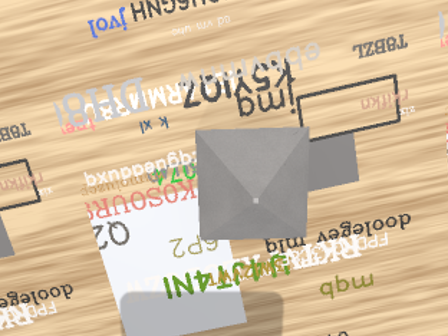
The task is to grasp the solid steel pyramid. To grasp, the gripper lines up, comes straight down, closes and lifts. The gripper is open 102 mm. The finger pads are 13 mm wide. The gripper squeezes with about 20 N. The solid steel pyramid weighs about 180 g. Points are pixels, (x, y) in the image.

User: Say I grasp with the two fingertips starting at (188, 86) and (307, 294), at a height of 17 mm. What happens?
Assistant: It slips out of the fingers as they lift.
